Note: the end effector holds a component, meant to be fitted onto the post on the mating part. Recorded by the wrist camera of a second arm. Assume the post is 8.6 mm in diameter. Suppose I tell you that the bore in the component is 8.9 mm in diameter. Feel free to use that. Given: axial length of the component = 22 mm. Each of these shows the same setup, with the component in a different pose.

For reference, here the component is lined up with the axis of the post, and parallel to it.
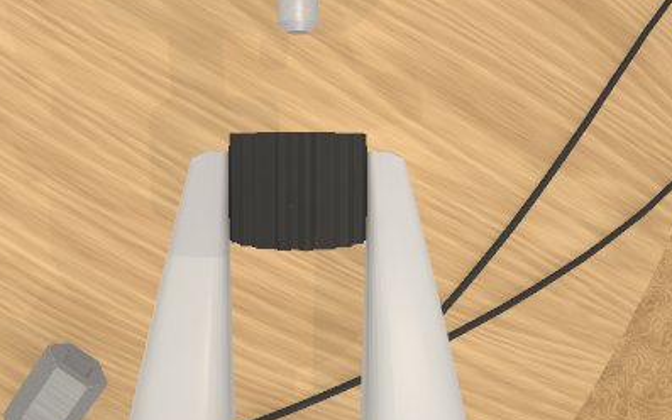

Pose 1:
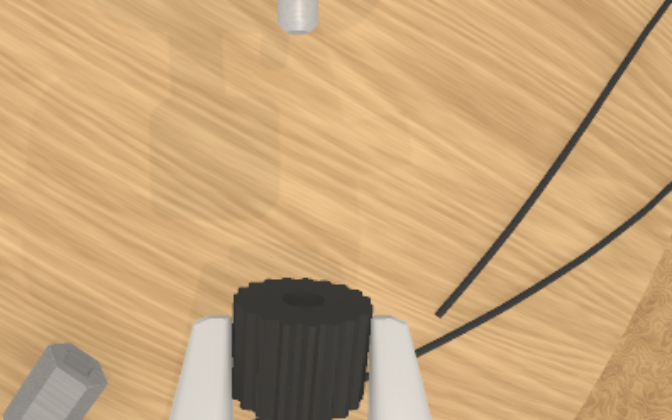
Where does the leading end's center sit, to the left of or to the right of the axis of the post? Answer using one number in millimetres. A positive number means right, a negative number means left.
1.2

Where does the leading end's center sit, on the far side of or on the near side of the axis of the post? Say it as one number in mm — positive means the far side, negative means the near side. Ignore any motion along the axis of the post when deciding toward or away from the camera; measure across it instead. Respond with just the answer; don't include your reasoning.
-3.6

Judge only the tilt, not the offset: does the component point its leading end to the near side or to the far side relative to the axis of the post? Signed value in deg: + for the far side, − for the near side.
-6

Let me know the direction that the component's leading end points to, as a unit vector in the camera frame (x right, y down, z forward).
[0.06, -1.00, 0.02]

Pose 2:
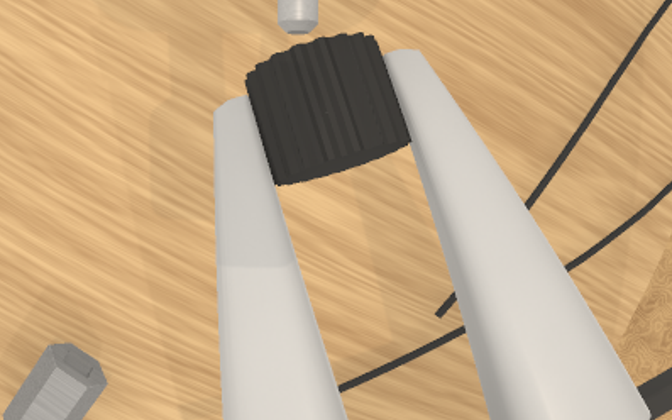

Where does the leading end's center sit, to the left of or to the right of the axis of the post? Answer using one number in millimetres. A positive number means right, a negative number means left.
2.7

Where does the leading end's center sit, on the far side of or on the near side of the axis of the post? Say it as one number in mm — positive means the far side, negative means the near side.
-2.2

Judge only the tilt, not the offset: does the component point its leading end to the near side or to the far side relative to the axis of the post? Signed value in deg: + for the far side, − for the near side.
9

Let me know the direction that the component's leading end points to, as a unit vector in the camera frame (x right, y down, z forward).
[-0.29, -0.92, 0.26]

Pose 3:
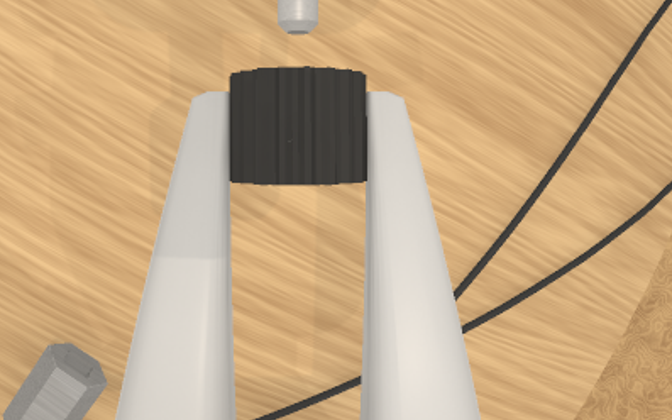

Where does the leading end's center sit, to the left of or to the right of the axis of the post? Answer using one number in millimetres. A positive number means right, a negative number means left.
0.0

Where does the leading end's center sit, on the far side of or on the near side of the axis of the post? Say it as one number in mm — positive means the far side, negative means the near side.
0.1

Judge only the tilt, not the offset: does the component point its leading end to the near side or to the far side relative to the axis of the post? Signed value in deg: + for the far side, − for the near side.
0

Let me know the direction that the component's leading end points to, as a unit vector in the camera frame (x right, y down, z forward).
[0.00, -0.99, 0.11]

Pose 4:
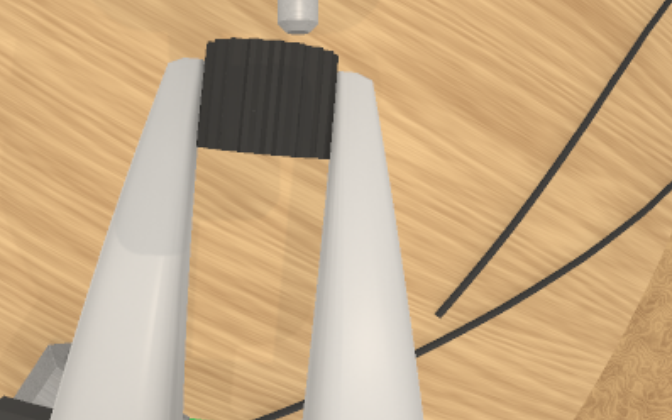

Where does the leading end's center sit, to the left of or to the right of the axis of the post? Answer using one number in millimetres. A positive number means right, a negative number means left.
-5.3

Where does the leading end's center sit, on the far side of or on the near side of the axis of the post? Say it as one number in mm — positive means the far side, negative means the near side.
2.7

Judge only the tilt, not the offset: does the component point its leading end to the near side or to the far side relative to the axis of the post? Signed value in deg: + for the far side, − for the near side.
-1

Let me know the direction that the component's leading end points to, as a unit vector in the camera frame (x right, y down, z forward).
[0.09, -0.99, 0.10]

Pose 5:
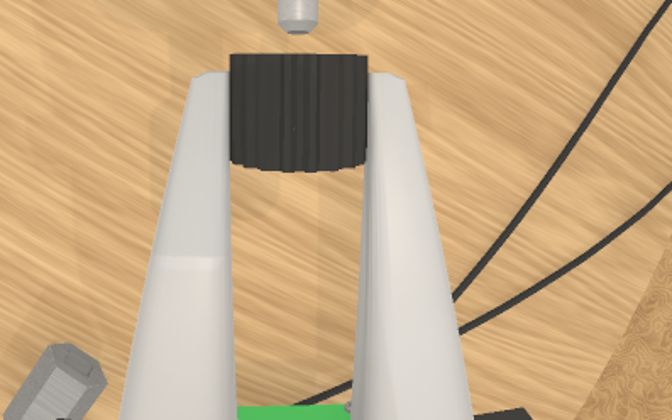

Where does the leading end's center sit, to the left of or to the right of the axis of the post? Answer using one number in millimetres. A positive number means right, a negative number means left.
0.2

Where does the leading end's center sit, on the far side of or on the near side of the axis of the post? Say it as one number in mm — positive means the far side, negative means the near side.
-2.3

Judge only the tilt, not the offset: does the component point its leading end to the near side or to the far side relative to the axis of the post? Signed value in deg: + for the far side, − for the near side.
-9

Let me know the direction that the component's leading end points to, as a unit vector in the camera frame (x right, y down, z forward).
[0.01, -1.00, -0.04]

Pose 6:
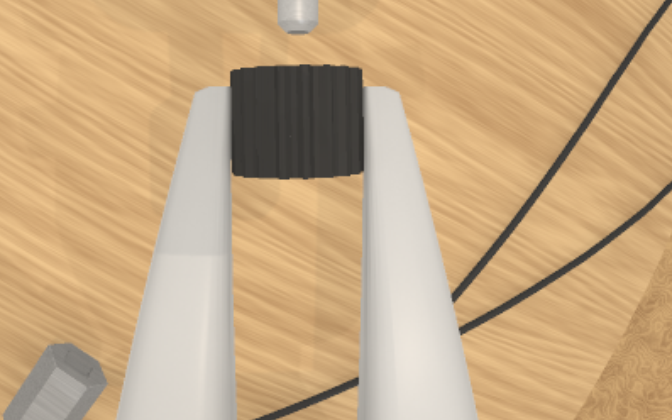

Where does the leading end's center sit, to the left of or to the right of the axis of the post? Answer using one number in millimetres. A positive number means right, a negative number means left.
-0.3

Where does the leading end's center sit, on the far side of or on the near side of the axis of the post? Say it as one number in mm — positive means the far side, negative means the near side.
3.8

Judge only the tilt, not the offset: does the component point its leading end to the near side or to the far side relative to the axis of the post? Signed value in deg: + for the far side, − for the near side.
-3

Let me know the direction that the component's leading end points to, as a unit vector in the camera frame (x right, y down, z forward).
[-0.02, -1.00, 0.07]

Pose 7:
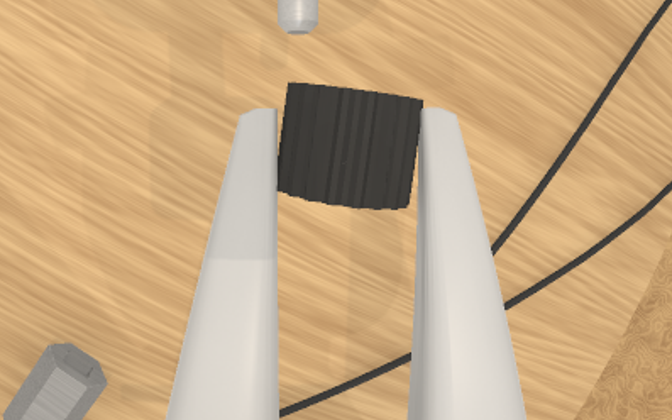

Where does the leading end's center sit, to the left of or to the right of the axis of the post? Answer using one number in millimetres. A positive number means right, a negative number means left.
11.9

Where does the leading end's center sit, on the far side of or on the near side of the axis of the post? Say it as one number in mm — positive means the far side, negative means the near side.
-0.1

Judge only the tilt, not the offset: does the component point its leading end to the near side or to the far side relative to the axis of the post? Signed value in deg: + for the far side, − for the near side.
-4

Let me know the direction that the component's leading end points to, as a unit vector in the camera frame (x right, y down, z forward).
[0.13, -0.99, 0.04]
